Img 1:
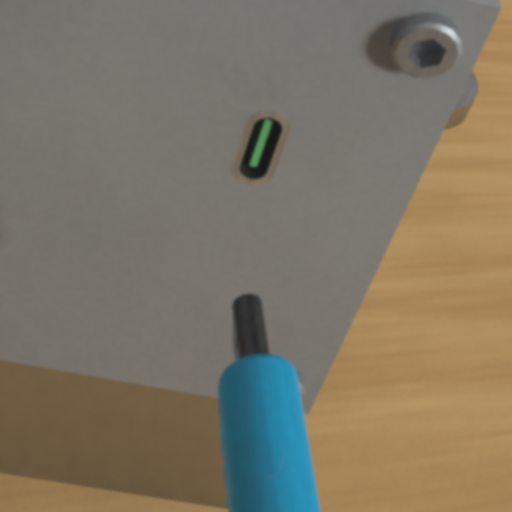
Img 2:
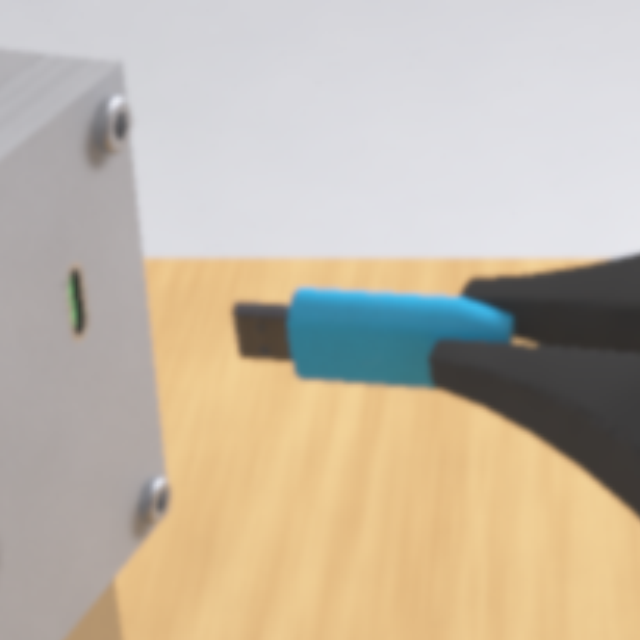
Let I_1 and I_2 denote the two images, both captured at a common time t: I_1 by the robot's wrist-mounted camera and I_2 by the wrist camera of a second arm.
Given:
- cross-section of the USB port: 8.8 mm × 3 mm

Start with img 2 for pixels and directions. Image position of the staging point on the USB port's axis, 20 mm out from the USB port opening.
(226, 327)

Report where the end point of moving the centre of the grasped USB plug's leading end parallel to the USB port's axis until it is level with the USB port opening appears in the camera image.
(76, 302)

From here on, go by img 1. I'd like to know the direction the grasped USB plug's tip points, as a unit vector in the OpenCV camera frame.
[-0.17, -0.60, 0.78]

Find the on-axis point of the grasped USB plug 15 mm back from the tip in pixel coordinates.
(270, 492)

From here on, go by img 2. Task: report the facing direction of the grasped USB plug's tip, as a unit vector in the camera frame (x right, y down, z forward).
[-0.95, -0.11, 0.28]

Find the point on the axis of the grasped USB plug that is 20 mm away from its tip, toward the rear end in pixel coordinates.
(409, 341)

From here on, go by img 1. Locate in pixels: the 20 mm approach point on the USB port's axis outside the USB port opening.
(248, 309)

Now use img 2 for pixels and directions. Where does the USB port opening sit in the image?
(76, 302)

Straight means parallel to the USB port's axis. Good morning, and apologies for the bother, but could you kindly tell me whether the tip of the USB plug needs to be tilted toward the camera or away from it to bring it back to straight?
Away

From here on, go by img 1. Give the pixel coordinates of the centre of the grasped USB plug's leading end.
(246, 322)

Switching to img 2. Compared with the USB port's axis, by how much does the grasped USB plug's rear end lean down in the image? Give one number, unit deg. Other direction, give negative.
-6

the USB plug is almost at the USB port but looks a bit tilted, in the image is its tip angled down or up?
its tip is angled down.

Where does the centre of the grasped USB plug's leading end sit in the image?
(237, 330)

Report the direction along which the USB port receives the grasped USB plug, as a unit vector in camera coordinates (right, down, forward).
[-0.89, -0.21, 0.41]

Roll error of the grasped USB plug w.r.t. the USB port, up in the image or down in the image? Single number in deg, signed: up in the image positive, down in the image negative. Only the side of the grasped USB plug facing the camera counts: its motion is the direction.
-14

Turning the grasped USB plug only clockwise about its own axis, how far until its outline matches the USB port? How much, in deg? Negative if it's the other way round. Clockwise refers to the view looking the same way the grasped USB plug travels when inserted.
14

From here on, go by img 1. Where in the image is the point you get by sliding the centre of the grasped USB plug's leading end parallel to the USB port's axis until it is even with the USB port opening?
(259, 148)

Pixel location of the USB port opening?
(260, 148)

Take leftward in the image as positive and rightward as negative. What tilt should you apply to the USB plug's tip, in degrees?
-10°
